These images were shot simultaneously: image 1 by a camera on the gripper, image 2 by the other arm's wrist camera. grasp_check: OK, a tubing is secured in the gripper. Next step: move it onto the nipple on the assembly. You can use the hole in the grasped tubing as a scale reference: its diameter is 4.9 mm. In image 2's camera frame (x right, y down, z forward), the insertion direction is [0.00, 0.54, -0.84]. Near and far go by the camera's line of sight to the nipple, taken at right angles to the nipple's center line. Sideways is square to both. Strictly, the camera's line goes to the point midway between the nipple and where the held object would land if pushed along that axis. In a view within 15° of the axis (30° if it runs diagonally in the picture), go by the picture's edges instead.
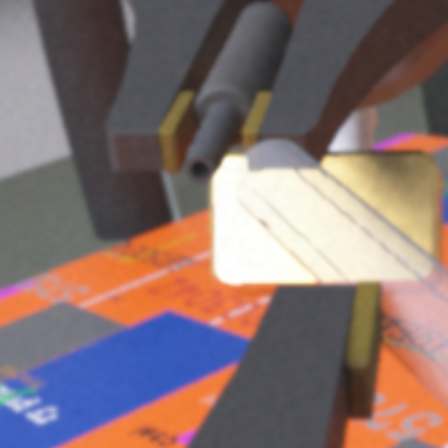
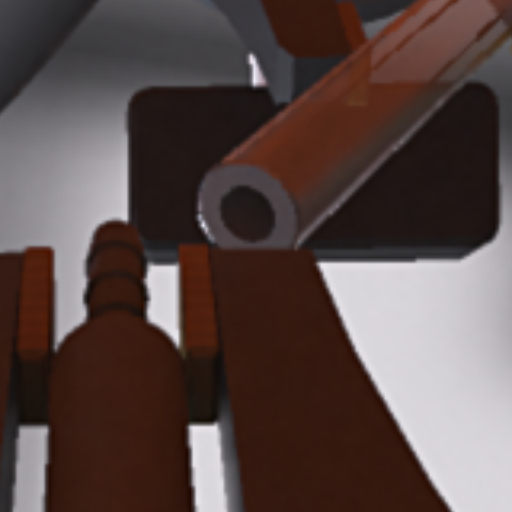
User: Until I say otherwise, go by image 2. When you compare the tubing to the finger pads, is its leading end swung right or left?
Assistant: left
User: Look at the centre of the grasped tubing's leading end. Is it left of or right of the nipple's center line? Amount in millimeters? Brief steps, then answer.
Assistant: Leading end at x=247, y=214, nipple at x=115, y=241
Gap along the axis ≈ 11.9 mm
Pushed straight on, it lands at x=259, y=286
Its miss has a component of 138.8 px right
Scale that way ≈ 13.81 px/mm
Offset = 138.8 / 13.81 = 10.1 mm
=> 10.1 mm right
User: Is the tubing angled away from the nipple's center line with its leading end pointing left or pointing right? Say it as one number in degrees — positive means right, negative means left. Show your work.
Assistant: Leading end at x=247, y=214
50 mm back along its center line: x=466, y=18
If it were straight, that would be at x=211, y=4
The difference has a component of 246.9 px right
At about 9.78 px/mm, that's 246.9 / 9.78 = 25.2 mm
Its rear end leans asin(25.2 / 50) = 30° that way, so its leading end points left
=> -30
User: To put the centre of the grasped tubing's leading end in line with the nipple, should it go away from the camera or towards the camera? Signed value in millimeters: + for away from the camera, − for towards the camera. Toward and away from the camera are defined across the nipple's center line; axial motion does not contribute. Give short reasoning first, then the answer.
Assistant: Leading end at x=247, y=214, nipple at x=115, y=241
Gap along the axis ≈ 11.9 mm
Pushed straight on, it lands at x=259, y=286
Its miss has a component of 58.9 px away from the camera
Scale that way ≈ 12.22 px/mm
Offset = 58.9 / 12.22 = 4.8 mm
=> -4.8
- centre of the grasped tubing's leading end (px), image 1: x=271, y=178
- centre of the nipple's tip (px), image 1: x=200, y=170
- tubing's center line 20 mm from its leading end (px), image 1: x=351, y=250
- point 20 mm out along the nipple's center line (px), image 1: x=165, y=243
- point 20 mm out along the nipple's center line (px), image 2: x=114, y=130
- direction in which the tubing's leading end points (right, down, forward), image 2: [-0.51, 0.48, -0.71]
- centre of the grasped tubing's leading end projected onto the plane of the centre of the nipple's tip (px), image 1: x=285, y=138
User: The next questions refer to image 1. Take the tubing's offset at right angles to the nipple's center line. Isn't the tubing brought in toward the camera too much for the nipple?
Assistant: Yes
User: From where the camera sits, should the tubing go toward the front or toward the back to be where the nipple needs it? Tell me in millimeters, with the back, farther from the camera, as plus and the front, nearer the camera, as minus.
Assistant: +8.1 mm
